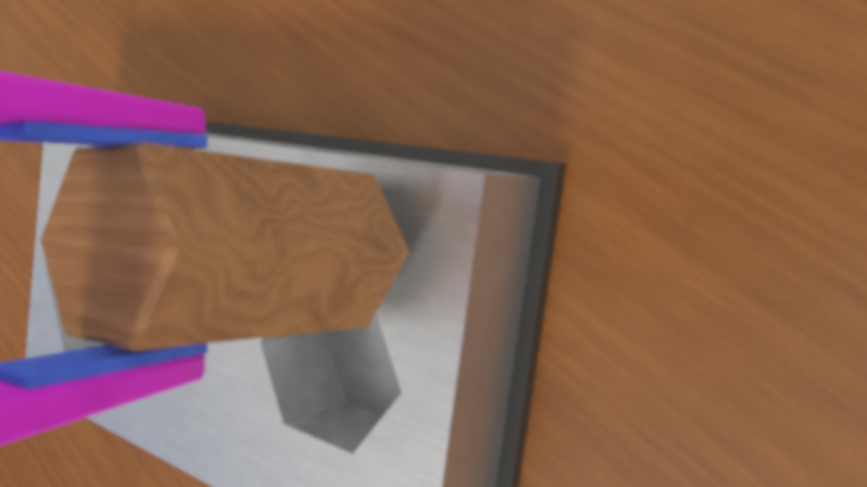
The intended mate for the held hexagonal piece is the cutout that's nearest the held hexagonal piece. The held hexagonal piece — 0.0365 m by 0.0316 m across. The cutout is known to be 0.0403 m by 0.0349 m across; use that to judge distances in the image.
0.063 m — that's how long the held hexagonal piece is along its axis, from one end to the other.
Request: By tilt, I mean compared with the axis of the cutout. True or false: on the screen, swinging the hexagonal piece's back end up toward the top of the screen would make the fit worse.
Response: True
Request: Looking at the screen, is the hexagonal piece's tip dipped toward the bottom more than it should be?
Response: Yes
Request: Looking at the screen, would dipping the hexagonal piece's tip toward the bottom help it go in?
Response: No
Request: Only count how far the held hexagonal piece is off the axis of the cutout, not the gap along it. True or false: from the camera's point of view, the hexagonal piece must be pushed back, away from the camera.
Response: True
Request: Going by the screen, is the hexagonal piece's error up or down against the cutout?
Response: The error is up on the screen.
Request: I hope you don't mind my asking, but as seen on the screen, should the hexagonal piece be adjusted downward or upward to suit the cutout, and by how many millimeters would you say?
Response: Downward, 25 mm
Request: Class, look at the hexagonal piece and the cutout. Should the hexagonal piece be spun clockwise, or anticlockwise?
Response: clockwise
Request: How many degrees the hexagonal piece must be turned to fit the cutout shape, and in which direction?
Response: 8.3° clockwise
